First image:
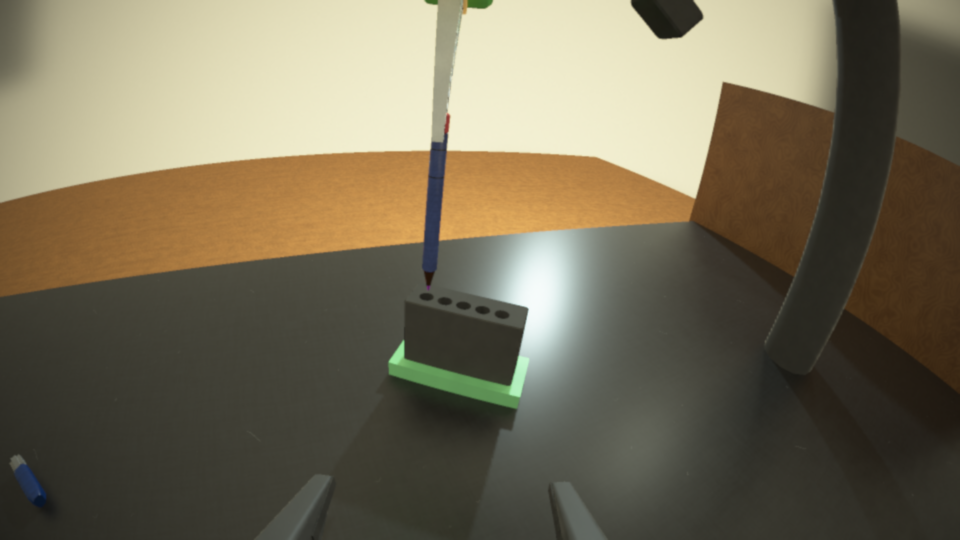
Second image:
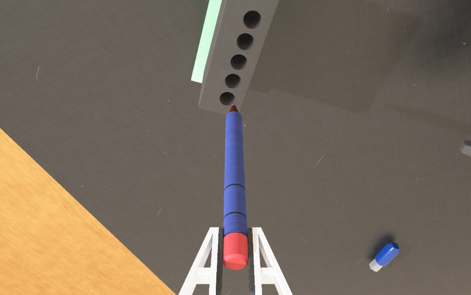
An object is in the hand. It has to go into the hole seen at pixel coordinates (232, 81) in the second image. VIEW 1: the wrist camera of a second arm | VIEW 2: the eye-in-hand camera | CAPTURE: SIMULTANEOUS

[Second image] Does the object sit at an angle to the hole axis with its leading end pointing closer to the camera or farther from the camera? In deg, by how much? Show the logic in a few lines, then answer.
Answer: Leading end at (233, 103)
50 mm back along its center line: (234, 152)
If it were straight, that would be at (233, 153)
The difference has a component of 0.1 px closer to the camera
At about 1.49 px/mm, that's 0.1 / 1.49 = 0.1 mm
Its rear end leans asin(0.1 / 50) = 0° that way
So: 0°
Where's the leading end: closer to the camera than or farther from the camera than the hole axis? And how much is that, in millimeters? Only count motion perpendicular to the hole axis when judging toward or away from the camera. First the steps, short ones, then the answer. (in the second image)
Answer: The second image: leading end at (233, 103), hole at (232, 81)
The first image: leading end at (428, 290), hole at (444, 301)
Let g be the gap along the axis, d the offset away from the second image's camera, and s the offset to the right in the second image
s ≈ 0.7 mm
In the second image it looks 14.1 mm out along the axis: 0.46 g + 0.89 d = 14.1
In the first image it looks 6.2 mm out along the axis: 0.85 g - 0.53 s = 6.2
Solving: g = 7.7 mm, d = 11.8 mm
So: 11.8 mm farther
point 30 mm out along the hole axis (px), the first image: (448, 261)
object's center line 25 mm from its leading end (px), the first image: (430, 257)
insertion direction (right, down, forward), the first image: [-0.11, 0.88, 0.46]
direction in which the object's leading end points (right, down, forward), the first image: [-0.12, 0.88, 0.47]
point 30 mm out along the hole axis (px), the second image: (232, 105)
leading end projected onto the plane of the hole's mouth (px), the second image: (233, 97)
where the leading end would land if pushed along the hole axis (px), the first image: (427, 300)
